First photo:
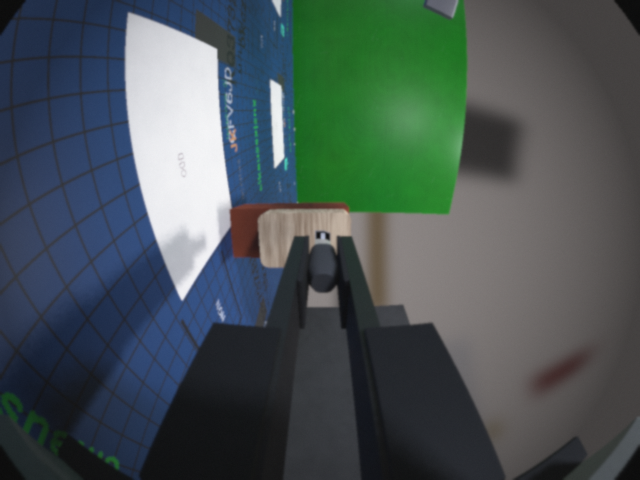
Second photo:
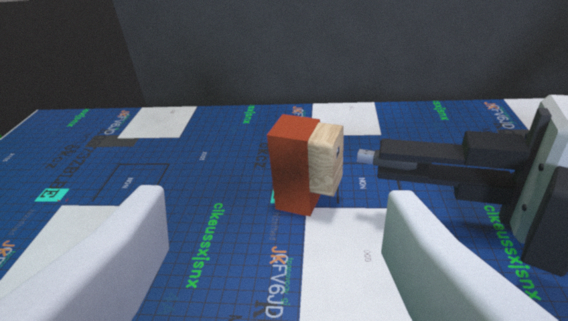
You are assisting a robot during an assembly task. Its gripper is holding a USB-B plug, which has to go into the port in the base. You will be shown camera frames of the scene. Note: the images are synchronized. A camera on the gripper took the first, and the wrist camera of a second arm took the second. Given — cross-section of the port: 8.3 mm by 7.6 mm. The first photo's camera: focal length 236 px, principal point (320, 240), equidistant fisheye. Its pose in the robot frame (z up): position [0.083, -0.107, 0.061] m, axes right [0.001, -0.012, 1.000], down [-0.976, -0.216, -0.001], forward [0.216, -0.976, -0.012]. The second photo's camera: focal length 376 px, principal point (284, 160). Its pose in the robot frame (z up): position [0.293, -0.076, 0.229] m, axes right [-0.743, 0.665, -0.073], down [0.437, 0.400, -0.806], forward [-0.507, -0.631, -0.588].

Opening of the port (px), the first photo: (322, 238)
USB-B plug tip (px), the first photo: (322, 246)
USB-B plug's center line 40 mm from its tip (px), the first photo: (323, 280)
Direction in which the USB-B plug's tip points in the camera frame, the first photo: [0.01, -0.25, 0.97]
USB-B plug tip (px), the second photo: (358, 155)
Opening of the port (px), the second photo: (337, 151)
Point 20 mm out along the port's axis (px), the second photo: (363, 155)
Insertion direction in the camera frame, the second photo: [-0.93, -0.16, 0.33]
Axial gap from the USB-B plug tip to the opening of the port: 15.9 mm
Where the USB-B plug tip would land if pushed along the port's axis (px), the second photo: (337, 151)
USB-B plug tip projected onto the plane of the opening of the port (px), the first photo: (322, 238)
